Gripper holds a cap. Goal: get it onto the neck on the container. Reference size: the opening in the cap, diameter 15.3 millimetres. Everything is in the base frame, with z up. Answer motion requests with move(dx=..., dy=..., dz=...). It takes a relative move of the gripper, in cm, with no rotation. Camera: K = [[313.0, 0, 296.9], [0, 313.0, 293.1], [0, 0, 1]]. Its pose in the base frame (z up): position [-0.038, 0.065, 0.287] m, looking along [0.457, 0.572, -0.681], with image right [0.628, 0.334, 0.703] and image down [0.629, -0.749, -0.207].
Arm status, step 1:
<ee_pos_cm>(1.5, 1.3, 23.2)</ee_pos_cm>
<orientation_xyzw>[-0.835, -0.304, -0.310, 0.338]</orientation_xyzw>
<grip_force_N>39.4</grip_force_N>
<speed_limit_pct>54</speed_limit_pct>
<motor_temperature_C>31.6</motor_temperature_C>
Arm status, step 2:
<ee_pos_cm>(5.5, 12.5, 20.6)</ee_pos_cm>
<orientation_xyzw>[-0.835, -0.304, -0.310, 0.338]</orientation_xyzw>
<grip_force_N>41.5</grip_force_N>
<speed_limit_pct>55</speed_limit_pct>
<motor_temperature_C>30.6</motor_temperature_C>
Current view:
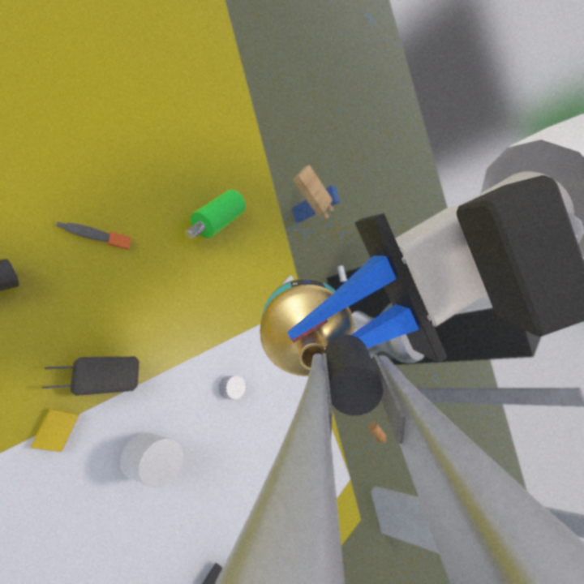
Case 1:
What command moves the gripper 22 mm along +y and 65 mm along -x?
move(dx=-6.5, dy=2.2, dz=0.0)
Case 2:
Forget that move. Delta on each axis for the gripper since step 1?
(4.0, 11.2, -2.6)
